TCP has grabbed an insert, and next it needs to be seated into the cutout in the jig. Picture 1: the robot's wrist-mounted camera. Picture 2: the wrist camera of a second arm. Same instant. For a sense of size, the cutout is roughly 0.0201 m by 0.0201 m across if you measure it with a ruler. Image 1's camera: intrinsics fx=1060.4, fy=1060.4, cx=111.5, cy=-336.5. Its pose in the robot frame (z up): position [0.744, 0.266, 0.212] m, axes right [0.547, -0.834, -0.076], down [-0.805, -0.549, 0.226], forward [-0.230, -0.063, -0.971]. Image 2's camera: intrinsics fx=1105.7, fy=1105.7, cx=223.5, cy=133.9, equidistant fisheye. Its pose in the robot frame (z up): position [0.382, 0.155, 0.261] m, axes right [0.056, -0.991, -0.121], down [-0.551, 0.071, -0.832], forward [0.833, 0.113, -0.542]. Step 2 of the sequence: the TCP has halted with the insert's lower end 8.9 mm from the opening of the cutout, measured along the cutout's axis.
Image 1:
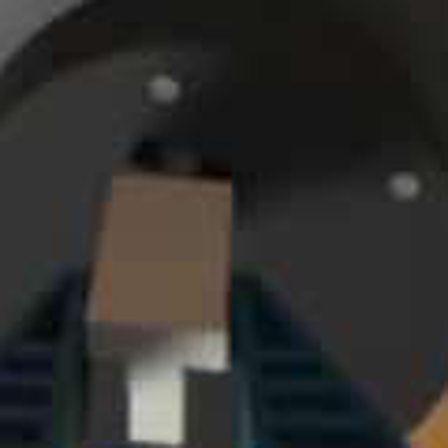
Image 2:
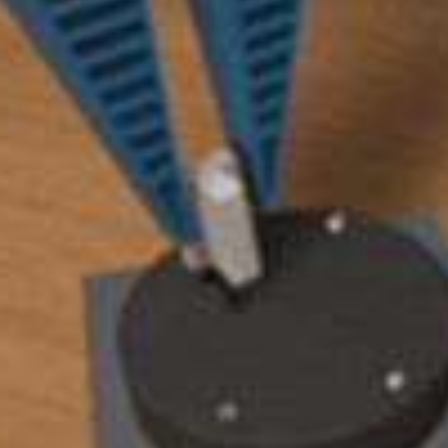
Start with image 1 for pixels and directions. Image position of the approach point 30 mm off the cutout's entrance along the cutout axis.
(166, 338)
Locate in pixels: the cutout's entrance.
(170, 198)
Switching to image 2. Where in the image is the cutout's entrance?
(234, 287)
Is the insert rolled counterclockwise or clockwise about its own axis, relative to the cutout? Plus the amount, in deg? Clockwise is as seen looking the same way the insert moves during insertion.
Counterclockwise, 23°
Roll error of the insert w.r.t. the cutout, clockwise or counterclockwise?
Counterclockwise
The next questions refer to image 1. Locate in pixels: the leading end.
(172, 229)
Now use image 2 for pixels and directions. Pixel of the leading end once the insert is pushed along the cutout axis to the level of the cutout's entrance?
(234, 284)
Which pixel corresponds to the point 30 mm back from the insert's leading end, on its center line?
(211, 180)
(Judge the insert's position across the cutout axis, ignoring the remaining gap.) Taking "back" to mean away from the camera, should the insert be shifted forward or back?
forward
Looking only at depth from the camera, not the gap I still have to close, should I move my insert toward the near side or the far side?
Toward the near side.
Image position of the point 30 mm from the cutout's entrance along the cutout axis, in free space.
(222, 207)
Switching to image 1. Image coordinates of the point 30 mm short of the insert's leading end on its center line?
(156, 380)
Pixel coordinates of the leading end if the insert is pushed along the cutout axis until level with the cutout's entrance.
(173, 192)
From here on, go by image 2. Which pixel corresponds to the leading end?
(230, 262)
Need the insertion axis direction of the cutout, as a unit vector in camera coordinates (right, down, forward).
[0.12, 0.83, 0.54]
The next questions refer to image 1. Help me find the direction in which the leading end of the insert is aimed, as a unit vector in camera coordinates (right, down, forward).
[0.13, -0.21, 0.97]
